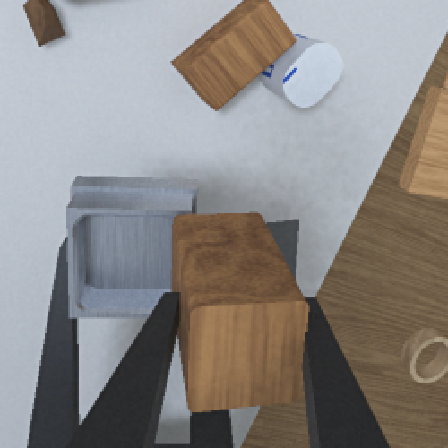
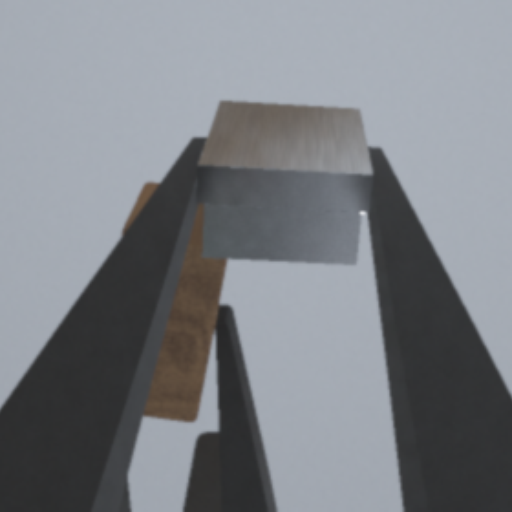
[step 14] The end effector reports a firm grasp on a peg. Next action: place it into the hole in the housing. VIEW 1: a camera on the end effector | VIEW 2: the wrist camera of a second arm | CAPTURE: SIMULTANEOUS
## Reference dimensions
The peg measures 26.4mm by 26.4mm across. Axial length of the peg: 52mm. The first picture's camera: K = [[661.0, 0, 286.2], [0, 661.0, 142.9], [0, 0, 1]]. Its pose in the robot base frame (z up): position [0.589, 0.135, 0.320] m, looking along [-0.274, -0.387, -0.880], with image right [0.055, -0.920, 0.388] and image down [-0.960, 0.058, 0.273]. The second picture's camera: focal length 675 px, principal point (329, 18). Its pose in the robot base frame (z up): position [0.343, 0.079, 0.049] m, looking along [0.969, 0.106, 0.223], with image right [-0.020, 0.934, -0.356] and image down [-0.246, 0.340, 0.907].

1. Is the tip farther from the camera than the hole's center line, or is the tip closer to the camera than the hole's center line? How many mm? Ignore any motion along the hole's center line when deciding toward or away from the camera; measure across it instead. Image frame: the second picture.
6.8 mm farther

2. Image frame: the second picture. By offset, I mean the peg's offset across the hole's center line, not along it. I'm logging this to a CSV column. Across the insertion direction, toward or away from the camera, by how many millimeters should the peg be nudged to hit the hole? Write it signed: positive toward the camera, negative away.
6.8

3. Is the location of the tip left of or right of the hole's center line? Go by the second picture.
left

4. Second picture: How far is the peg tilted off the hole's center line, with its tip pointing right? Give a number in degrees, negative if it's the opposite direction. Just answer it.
7

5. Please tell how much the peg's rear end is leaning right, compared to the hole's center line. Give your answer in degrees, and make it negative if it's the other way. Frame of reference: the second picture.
-7
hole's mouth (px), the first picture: (129, 265)
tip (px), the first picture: (216, 255)
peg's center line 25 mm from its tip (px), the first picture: (229, 296)
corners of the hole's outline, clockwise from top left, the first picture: (76, 217), (181, 218), (179, 310), (78, 310)
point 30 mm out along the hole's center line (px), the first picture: (115, 318)
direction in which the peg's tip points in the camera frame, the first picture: [-0.23, -0.28, 0.93]
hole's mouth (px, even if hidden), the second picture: (282, 220)
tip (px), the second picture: (184, 213)
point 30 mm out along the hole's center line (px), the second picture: (275, 320)
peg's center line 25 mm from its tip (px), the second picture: (170, 295)
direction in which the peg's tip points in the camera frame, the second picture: [0.20, -0.95, -0.24]
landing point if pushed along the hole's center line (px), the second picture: (184, 205)
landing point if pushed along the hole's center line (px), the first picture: (216, 251)

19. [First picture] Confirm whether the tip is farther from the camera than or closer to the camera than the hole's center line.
closer

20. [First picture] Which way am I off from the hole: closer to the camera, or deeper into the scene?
Closer to the camera.
